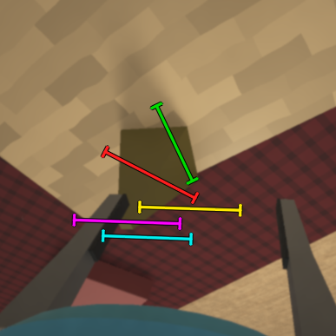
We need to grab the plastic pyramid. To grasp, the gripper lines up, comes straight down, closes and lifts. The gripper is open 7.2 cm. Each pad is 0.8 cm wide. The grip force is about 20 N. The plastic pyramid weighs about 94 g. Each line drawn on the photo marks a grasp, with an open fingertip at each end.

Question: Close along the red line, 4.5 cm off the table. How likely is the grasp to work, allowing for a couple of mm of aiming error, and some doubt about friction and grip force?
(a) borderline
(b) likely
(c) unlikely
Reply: c
